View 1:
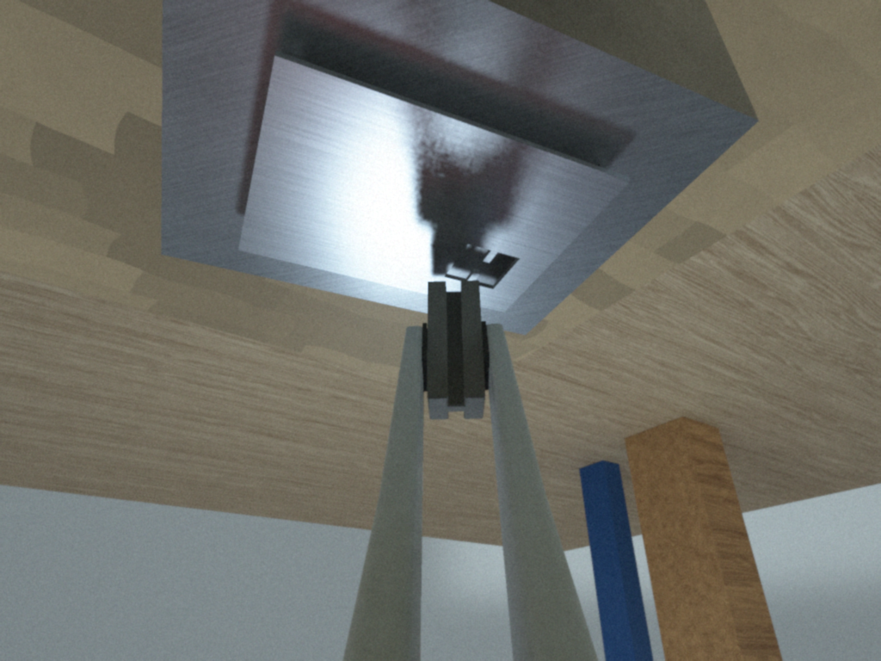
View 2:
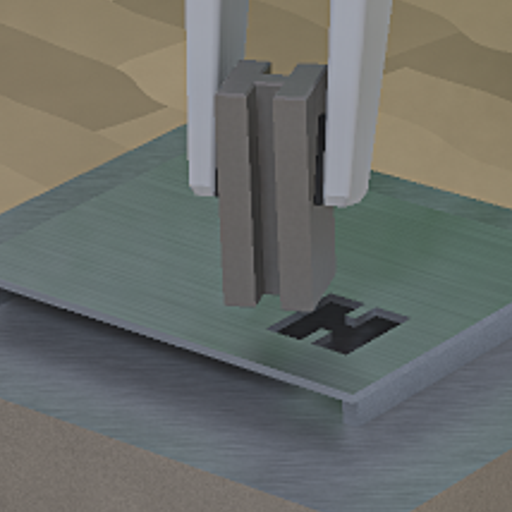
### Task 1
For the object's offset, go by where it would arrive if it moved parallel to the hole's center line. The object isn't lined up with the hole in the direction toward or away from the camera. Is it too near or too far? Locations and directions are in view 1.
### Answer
Too far

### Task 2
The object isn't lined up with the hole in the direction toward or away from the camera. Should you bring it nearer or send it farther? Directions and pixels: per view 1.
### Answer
Nearer

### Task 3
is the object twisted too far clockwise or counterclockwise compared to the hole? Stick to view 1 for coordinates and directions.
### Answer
counterclockwise

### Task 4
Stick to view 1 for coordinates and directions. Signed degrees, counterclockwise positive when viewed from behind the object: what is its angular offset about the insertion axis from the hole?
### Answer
+25

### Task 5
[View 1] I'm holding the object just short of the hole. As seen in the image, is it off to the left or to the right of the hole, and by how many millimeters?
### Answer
To the left, 8 mm

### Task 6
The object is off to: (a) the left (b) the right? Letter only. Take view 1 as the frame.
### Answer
a
